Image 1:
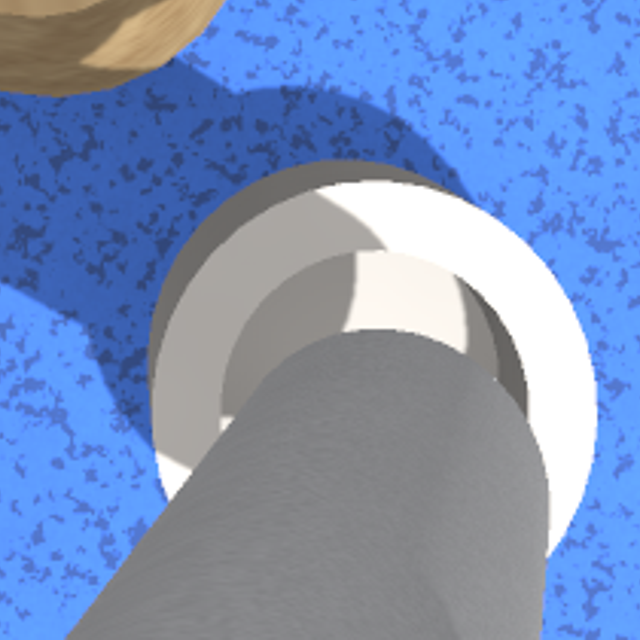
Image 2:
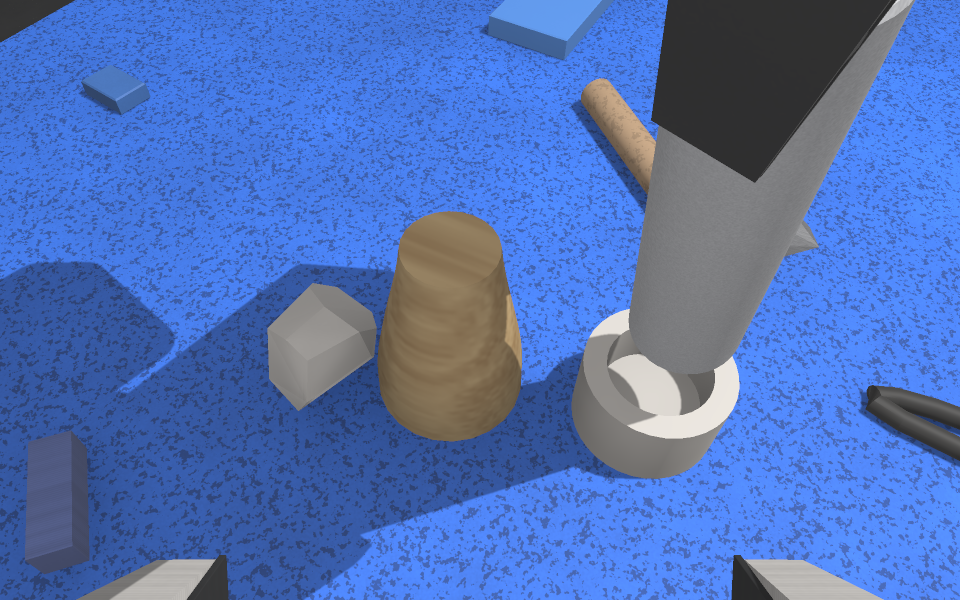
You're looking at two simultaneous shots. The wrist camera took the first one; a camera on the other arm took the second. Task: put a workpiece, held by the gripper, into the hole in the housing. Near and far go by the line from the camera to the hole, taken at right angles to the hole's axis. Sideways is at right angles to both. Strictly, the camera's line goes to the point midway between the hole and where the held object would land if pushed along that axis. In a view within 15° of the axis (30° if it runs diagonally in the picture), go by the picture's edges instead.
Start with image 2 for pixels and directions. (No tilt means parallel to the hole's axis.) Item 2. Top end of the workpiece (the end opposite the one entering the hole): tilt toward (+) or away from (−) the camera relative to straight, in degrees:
13.3°
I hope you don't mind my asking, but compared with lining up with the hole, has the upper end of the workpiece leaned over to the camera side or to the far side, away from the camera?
Camera side
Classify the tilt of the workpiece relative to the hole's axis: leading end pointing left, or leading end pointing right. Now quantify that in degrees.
Right, 2.5 degrees
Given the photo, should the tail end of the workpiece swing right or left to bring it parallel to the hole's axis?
Right
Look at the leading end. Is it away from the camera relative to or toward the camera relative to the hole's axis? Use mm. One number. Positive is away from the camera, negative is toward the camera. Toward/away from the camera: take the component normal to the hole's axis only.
-3.1
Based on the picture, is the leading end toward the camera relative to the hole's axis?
Yes
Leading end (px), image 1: [384, 496]
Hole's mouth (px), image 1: [375, 409]
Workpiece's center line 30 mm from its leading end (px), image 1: [341, 609]
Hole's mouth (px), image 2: [660, 368]
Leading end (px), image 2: [684, 322]
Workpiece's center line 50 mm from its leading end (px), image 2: [720, 211]
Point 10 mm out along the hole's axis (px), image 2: [669, 348]
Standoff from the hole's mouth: 26.7 mm
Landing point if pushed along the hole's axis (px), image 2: [660, 377]
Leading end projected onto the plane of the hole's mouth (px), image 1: [348, 428]
